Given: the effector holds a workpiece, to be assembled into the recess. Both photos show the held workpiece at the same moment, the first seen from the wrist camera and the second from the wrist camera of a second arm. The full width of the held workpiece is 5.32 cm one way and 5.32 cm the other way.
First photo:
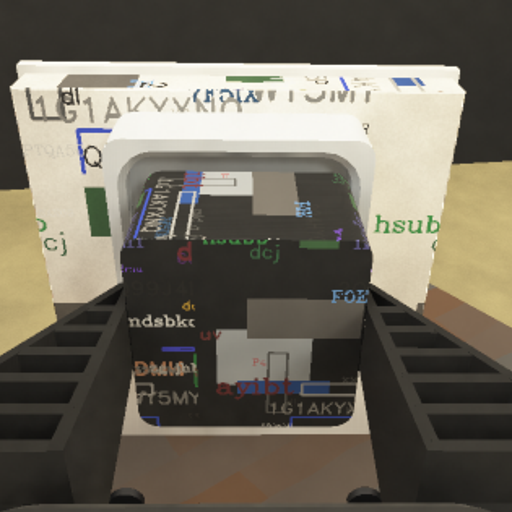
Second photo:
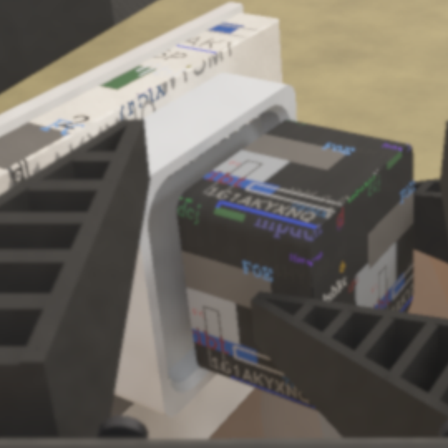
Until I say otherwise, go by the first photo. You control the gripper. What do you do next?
It's lined up and straight, so guide it straight in.

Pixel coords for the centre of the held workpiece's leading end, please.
(247, 262)

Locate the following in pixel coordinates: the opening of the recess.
(239, 261)

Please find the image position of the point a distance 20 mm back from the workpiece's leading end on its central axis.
(246, 301)

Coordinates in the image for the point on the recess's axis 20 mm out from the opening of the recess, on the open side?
(239, 299)

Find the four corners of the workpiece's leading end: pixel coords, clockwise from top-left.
(142, 170), (351, 172), (335, 340), (157, 339)

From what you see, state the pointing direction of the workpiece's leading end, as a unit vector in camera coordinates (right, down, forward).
[-0.02, -0.55, 0.83]

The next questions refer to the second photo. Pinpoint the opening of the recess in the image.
(233, 244)

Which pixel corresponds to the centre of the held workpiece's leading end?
(246, 239)

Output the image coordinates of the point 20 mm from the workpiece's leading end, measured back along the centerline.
(309, 257)

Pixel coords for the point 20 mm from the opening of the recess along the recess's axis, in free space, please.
(296, 263)

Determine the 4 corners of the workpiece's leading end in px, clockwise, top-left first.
(173, 197), (292, 113), (302, 272), (197, 375)

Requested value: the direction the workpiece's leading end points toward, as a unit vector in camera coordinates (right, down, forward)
[-0.86, -0.19, 0.47]

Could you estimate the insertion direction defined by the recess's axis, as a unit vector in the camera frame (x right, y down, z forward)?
[-0.87, -0.20, 0.46]

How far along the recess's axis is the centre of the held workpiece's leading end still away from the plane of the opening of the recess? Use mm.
3.0 mm

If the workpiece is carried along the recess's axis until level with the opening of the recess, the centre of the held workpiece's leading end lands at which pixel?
(237, 237)

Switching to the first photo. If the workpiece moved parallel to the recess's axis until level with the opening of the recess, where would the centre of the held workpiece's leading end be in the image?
(247, 257)

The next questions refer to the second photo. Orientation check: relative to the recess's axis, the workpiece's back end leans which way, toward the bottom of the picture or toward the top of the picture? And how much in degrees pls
0 degrees
